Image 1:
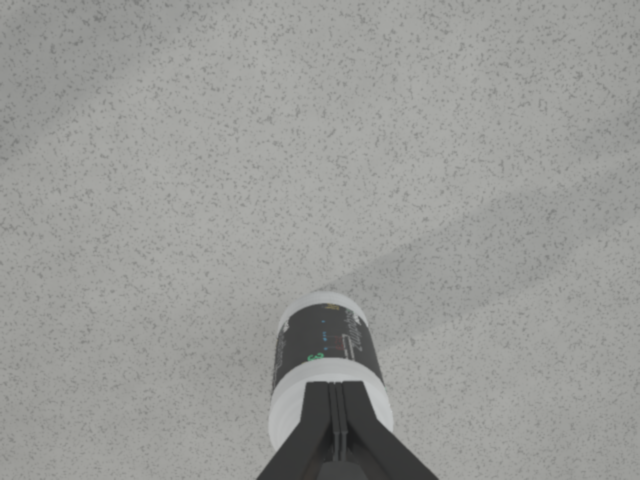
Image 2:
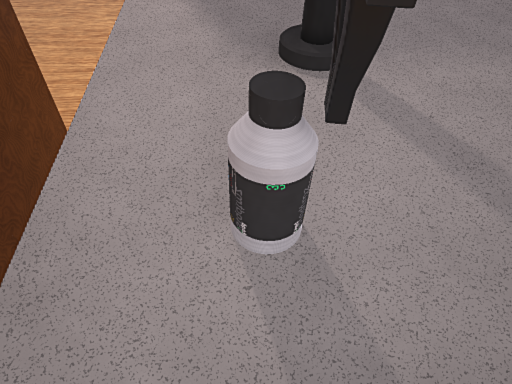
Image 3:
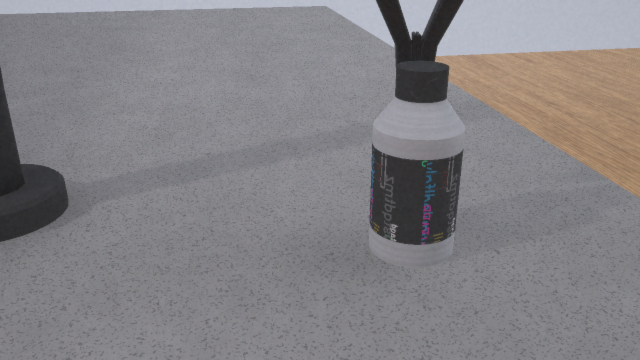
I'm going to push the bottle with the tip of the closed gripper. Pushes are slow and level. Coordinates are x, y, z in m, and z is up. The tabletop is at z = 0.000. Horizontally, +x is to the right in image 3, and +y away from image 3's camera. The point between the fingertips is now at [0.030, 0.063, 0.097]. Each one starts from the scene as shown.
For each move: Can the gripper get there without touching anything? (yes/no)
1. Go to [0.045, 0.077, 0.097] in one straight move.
yes
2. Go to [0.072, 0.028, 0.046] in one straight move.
no
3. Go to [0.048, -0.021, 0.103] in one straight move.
no
